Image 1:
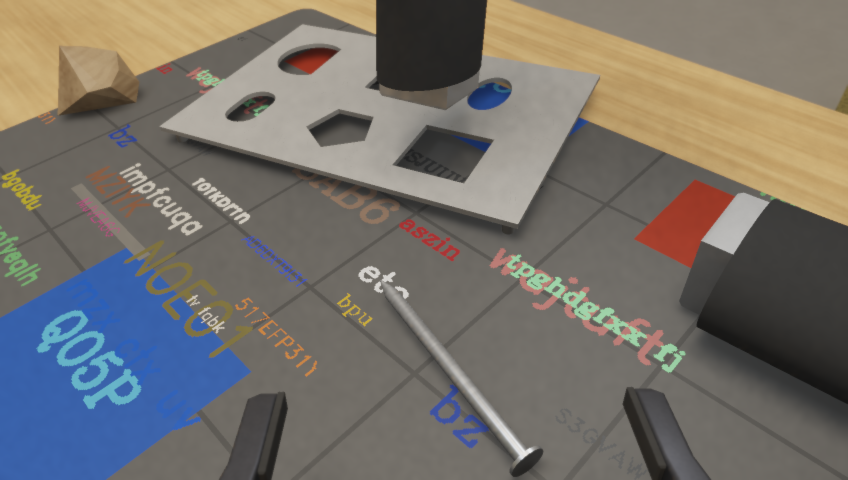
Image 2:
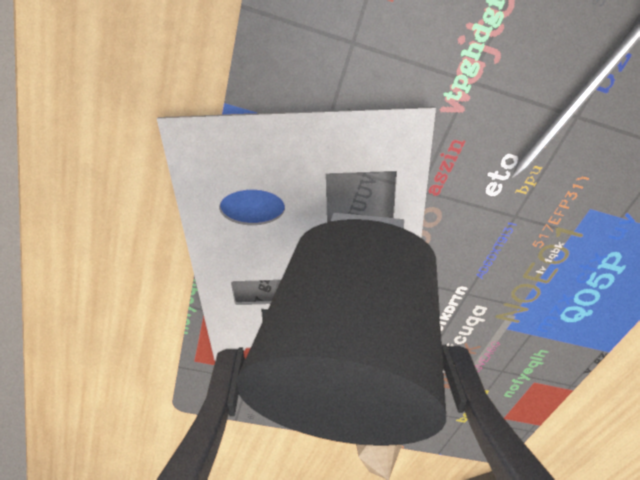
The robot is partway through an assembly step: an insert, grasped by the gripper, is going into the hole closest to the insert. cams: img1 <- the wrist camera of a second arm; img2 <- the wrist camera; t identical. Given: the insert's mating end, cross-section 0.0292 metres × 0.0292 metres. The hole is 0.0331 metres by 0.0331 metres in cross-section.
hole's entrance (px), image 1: (444, 152)
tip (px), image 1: (429, 92)
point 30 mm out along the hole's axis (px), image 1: (441, 89)
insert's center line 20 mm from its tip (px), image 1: (432, 41)
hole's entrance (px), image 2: (360, 203)
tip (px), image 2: (366, 243)
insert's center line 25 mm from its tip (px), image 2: (360, 278)
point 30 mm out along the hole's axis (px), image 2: (367, 236)
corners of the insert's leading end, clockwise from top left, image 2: (335, 212), (402, 218), (396, 273), (334, 266)
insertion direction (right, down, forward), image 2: [-0.01, -0.53, 0.85]
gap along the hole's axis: 28 mm
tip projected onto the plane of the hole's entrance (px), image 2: (360, 213)
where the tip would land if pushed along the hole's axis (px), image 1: (433, 149)
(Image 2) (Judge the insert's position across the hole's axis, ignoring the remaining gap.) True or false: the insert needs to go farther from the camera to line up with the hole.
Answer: False
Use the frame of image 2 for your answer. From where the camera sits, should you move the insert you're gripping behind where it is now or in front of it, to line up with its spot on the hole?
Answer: In front
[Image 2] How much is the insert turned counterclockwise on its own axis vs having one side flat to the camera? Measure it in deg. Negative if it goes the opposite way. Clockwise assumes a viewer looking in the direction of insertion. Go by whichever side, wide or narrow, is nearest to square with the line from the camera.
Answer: +6
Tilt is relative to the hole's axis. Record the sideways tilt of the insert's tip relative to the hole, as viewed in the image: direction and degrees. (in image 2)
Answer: Right, 12°
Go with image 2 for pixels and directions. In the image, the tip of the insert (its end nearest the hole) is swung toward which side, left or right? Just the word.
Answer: right
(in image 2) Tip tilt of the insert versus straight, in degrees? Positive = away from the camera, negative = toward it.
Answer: +3°
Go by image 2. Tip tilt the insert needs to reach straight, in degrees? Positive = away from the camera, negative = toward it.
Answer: -3°
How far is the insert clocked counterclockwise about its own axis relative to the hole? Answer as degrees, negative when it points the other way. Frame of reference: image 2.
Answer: -2
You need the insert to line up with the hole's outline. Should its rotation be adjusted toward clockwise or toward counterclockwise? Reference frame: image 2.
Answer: It should be adjusted toward counterclockwise.
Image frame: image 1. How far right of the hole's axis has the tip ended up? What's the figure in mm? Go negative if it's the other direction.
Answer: -5
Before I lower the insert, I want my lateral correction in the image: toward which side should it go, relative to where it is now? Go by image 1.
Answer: The right.
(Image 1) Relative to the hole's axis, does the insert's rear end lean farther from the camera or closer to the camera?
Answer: farther
